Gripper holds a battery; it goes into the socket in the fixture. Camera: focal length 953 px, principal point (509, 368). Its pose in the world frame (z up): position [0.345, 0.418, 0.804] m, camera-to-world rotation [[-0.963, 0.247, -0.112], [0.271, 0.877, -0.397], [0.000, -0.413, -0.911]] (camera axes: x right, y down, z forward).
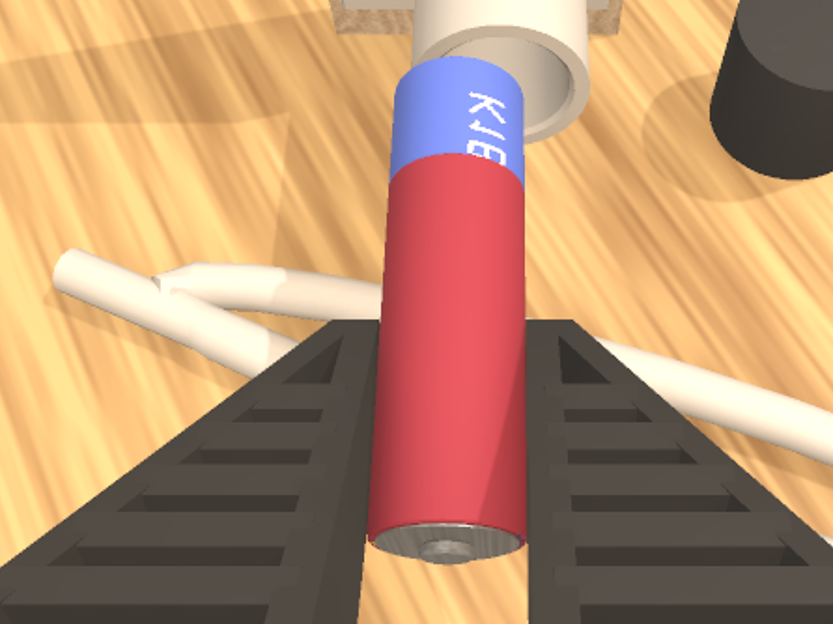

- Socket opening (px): (500, 91)
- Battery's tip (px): (459, 99)
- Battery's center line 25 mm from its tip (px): (453, 297)
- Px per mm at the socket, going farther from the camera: 6.1
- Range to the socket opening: 11.1 cm
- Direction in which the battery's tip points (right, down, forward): [0.00, -0.91, 0.41]
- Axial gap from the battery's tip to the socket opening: 1.2 mm
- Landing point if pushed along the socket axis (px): (459, 90)

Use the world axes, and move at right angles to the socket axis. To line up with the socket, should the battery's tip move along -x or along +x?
-x

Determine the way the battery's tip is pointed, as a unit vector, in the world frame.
[-0.27, -0.96, 0.00]

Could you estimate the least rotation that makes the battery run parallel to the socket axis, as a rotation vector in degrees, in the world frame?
[0, 0, 0]

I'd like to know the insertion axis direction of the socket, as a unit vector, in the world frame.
[-0.27, -0.96, 0.00]

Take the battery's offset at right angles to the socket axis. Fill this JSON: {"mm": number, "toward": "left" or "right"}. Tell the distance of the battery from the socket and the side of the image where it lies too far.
{"mm": 4.5, "toward": "left"}
